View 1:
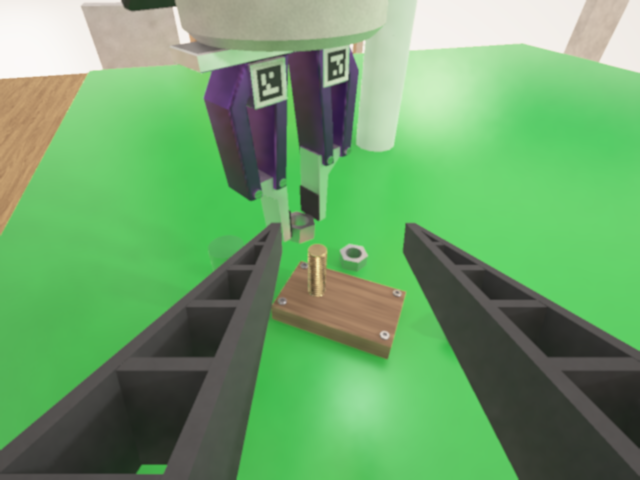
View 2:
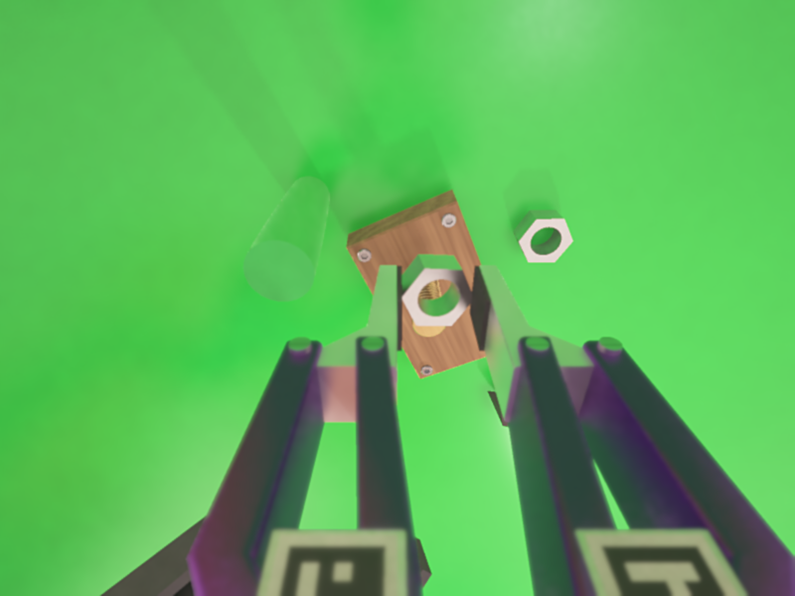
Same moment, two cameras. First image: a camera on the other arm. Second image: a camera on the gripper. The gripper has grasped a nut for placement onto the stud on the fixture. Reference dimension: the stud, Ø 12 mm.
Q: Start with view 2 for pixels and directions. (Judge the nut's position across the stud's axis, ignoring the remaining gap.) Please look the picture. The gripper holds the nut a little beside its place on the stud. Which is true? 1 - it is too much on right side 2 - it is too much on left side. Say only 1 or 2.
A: 1
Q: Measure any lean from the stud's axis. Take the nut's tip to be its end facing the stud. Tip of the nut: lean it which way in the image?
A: Right
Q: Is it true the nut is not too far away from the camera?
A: Yes
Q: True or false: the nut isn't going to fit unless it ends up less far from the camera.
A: False
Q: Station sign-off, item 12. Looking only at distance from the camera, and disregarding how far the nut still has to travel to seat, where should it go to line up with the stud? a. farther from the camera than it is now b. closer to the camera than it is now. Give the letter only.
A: a
